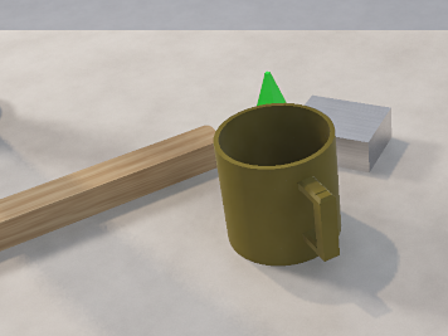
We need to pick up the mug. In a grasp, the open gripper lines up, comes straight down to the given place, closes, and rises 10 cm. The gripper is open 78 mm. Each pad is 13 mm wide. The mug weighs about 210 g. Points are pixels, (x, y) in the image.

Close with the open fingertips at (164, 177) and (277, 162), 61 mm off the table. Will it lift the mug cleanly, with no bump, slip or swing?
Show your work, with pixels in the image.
Way in: clear.
The fingers overlap it by 21 mm from their tips.
Width at the pads: 3 mm
Once gripped, the pads press on it head-on.
Weight: about 210 g
Center of mass: (284, 194), 42 mm horizontally from the middle of where it's gripped
The pads can hold that.
Answer: Yes
